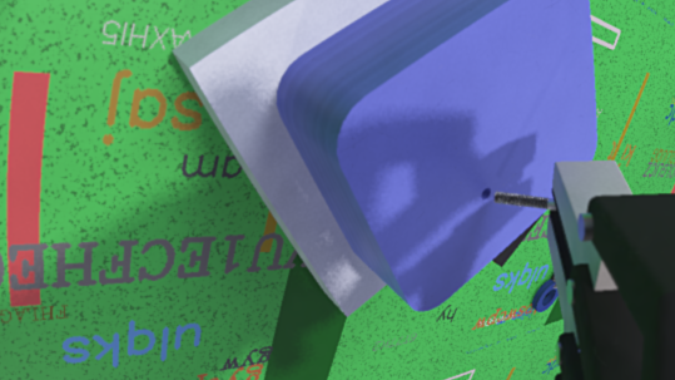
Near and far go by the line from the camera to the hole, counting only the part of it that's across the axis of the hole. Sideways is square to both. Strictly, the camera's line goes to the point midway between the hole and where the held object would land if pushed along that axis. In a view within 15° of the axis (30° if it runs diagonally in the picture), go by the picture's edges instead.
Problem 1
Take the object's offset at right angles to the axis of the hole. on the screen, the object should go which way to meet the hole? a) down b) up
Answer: a
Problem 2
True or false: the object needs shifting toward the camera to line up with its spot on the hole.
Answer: True
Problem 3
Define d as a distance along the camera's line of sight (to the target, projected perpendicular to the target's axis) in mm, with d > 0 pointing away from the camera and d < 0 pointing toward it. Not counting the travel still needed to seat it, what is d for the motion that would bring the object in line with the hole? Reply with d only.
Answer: -1.2
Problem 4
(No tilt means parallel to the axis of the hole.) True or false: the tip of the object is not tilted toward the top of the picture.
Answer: True
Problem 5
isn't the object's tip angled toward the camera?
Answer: yes
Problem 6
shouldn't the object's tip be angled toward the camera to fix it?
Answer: no
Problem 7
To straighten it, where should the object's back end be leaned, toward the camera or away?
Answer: It should be leaned toward the camera.
